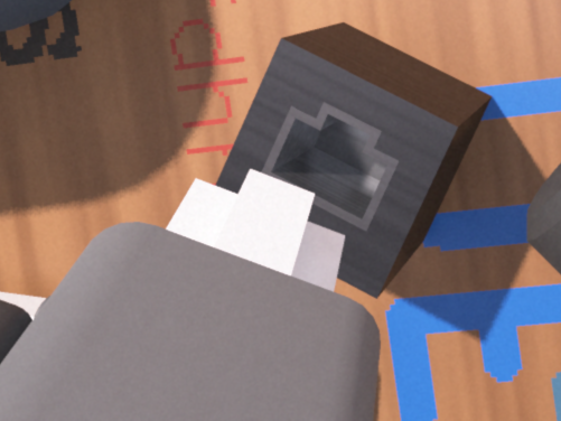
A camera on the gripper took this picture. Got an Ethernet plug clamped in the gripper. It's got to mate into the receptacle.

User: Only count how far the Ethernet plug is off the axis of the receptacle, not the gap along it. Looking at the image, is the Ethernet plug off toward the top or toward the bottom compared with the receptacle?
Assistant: It's off toward the top of the image.

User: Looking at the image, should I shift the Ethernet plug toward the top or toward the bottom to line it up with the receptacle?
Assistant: Shift it toward the bottom of the image.

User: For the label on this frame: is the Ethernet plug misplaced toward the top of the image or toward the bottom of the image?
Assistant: Top

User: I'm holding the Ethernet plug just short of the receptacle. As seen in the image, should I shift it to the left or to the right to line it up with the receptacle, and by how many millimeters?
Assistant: To the left, 8.7 mm

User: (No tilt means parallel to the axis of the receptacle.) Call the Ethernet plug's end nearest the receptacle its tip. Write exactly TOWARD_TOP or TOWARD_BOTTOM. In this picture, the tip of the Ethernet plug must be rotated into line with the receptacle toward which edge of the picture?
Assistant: TOWARD_BOTTOM

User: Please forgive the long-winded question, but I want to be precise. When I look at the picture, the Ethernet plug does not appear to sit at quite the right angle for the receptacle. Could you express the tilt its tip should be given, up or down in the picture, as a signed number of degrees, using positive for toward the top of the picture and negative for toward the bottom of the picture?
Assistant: -9°

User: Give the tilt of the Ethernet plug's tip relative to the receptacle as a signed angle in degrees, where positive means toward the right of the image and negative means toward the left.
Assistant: -12°

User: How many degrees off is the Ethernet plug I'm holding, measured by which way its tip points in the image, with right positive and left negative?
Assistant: -12°
